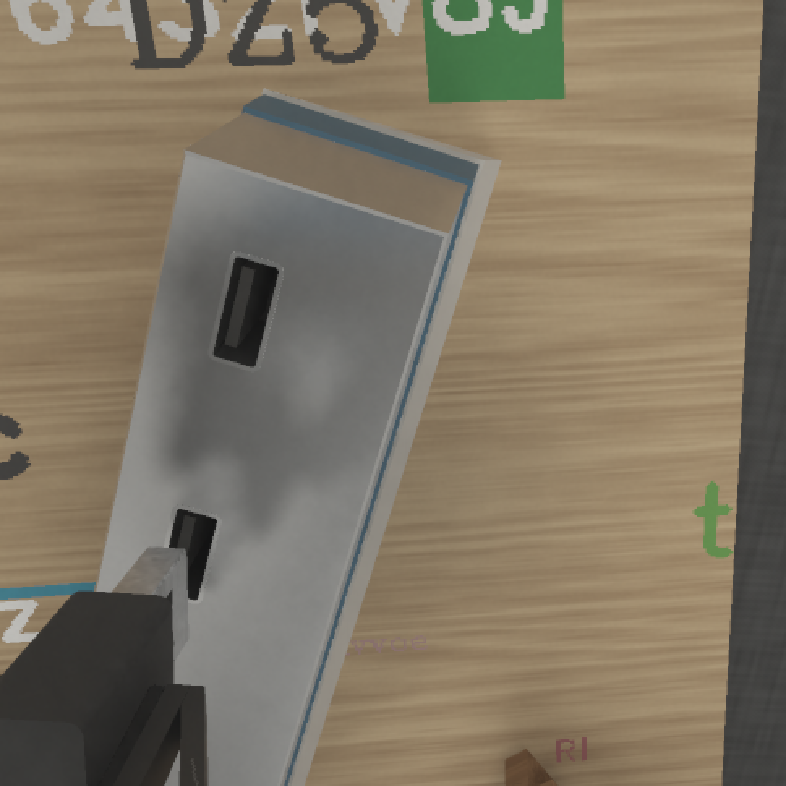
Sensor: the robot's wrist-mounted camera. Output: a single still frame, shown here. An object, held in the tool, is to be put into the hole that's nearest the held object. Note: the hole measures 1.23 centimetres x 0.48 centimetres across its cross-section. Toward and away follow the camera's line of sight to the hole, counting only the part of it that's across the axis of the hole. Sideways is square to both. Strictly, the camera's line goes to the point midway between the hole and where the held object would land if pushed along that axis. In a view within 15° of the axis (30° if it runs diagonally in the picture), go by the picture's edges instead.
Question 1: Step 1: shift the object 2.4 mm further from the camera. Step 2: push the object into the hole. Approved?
No. That move goes the wrong way. Tilt the object's rear end 3° to the right and 5° further from the camera, pivoting on its tip. Roll it 14° clockwise, as seen from its rear end. Move the object 2.4 mm nearer to the camera. Then guide it straight in.
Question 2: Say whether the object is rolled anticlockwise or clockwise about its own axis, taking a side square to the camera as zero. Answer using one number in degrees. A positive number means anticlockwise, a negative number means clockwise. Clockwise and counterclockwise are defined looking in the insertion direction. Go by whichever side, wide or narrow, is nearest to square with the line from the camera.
32
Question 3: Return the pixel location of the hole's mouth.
(187,555)
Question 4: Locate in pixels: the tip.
(168,593)
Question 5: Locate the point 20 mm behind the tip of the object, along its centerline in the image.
(90,703)
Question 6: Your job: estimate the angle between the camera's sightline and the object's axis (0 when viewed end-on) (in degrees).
37°
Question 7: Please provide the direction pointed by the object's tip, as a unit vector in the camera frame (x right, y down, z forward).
[-0.02, -0.27, 0.96]
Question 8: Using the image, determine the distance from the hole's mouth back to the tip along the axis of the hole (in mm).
4.2 mm
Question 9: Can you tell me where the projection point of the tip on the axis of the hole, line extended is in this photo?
(174,576)
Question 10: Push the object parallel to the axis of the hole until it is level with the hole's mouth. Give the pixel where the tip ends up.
(181,571)
